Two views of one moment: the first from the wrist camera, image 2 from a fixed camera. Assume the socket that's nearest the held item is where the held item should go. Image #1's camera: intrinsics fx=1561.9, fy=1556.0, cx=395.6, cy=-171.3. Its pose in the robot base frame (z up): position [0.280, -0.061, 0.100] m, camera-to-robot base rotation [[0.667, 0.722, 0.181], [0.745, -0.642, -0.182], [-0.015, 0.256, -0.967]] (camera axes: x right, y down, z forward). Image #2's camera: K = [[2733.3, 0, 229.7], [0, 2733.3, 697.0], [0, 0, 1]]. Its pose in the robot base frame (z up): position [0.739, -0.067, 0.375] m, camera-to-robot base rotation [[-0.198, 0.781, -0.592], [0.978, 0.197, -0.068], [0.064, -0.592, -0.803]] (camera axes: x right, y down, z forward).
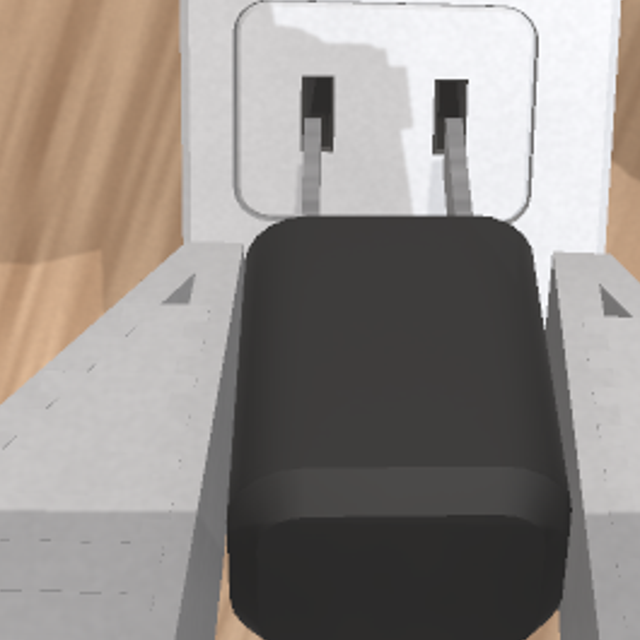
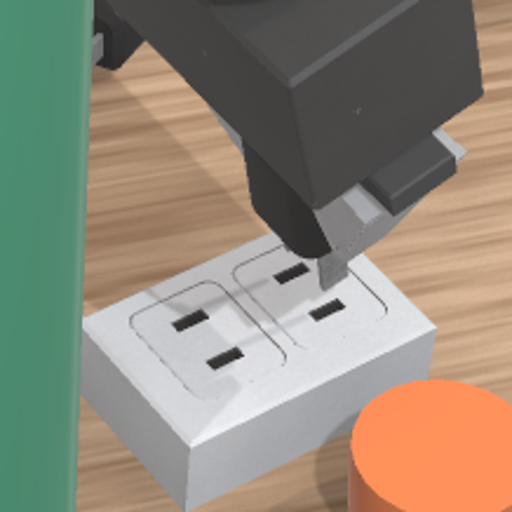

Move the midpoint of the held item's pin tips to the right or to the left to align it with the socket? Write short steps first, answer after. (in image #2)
Leading end at x=316, y=263, socket at x=309, y=291
Gap along the axis ≈ 7.9 mm
Pushed straight in, it lands at x=313, y=289
Its miss has a component of 3.8 px to the right
Scale that way ≈ 4.72 px/mm
Offset = 3.8 / 4.72 = 0.8 mm
=> Left
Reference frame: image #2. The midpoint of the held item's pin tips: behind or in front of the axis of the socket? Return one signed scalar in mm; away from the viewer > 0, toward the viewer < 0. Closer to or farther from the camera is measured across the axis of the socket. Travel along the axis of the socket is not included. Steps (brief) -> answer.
Image #2: leading end at x=316, y=263, socket at x=309, y=291
Image #1: leading end at x=382, y=142, socket at x=383, y=115
Let g be the gap along the axis, d the offset away from image #2's camera, and s the offset to the right in image #2
s ≈ 0.8 mm
In image #2 it looks 6.0 mm out along the axis: 0.71 g + 0.71 d = 6.0
In image #1 it looks 2.4 mm out along the axis: 0.43 g - 0.58 d - 0.69 s = 2.4
Solving: g = 7.8 mm, d = 0.7 mm
=> 0.7
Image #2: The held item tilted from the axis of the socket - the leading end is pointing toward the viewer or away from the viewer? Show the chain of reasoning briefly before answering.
If it were straight, the held item would be seen about 46° from end-on
It's seen about 35° from end-on
Its tail end leans 46 - 35 = 11° toward the viewer, so its leading end points away from the viewer
=> Away
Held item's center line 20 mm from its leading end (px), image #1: x=389, y=307
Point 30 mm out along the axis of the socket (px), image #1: x=375, y=283
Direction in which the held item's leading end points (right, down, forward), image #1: [-0.03, -0.48, 0.88]
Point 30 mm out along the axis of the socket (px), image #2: x=322, y=186
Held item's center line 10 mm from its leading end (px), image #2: x=313, y=235
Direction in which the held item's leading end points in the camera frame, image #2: [0.10, 0.43, 0.89]
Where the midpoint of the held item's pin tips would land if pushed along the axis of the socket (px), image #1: x=384, y=105
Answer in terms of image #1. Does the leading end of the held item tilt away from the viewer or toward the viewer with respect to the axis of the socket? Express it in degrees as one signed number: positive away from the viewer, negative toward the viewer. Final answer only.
-14
